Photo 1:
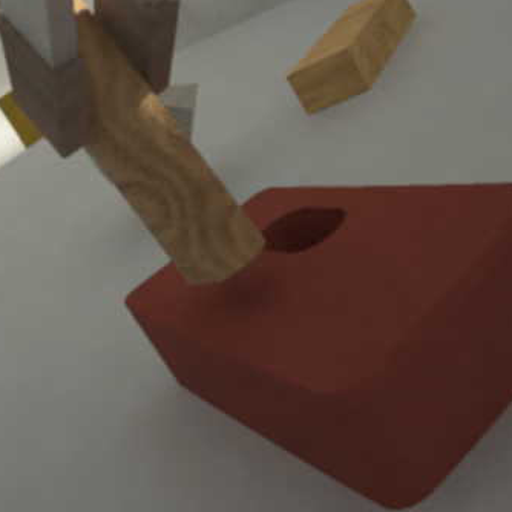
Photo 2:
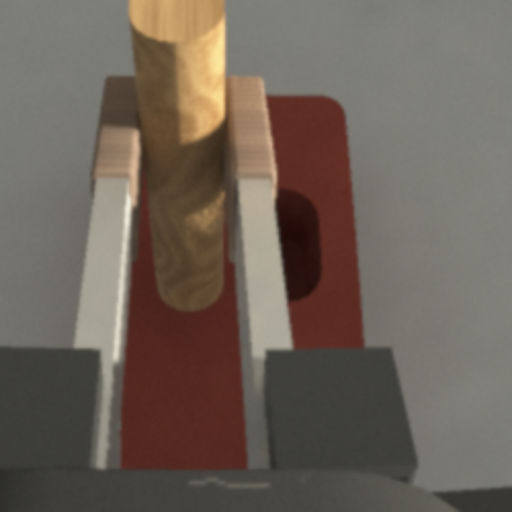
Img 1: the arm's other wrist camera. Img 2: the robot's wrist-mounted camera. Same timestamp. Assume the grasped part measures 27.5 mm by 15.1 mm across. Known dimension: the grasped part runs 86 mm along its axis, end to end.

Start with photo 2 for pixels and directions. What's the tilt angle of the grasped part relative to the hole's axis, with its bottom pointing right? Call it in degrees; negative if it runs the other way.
+3.3
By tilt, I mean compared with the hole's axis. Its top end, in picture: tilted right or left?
left
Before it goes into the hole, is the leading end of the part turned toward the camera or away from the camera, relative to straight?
toward
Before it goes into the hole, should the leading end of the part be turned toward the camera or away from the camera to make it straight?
away
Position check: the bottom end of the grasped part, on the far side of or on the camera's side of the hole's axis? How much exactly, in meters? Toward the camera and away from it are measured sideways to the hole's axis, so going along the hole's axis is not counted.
0.0108 m to the camera's side
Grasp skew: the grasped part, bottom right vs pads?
yes
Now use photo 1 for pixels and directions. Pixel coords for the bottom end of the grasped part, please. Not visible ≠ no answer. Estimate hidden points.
[225, 262]
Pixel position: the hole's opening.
[298, 229]
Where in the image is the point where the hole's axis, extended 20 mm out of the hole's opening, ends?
[258, 161]
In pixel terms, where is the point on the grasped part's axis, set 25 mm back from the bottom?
[157, 172]
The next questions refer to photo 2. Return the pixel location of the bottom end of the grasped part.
[190, 258]
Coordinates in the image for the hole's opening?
[284, 243]
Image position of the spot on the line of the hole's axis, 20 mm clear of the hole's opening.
[293, 209]
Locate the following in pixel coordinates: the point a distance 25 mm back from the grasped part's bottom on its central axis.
[187, 197]
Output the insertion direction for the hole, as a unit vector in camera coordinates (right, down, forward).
[-0.01, 0.50, 0.87]
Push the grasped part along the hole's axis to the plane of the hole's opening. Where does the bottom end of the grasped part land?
[189, 272]
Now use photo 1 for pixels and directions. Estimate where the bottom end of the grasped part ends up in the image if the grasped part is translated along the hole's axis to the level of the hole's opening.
[243, 292]
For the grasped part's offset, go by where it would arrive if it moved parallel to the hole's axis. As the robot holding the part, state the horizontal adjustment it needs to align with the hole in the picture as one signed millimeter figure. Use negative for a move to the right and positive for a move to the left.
-18.4 mm
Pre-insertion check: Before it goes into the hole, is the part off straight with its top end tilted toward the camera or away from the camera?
Its top end is tilted 7.6° away from the camera.
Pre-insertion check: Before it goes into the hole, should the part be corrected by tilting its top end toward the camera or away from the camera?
Its top end should be tilted 7.6° toward the camera.
